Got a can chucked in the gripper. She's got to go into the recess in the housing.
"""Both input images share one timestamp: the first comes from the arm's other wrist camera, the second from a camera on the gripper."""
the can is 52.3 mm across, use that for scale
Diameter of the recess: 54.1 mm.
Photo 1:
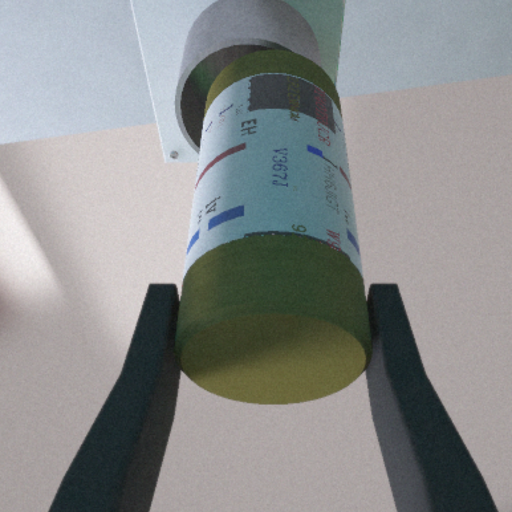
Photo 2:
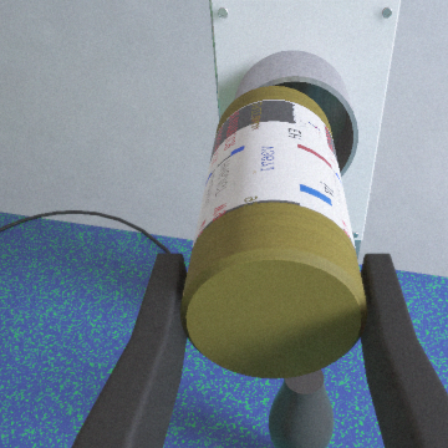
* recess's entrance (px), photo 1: (250, 114)
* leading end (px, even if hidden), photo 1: (273, 114)
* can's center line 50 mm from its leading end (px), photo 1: (273, 203)
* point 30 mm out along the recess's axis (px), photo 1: (248, 164)
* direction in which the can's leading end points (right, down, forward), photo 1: [0.00, -0.82, 0.57]
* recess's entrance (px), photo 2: (293, 142)
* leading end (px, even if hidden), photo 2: (273, 143)
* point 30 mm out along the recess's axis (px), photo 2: (295, 176)
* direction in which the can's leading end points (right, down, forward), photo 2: [0.00, -0.68, 0.73]
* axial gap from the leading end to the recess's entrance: 0.2 mm
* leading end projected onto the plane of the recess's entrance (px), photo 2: (273, 143)
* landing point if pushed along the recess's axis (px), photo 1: (273, 114)
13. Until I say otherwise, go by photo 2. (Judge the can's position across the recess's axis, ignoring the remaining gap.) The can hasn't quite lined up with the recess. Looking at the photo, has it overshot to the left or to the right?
It has overshot to the left.
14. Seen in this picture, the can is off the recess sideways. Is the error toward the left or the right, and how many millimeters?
Toward the left, 8.9 mm
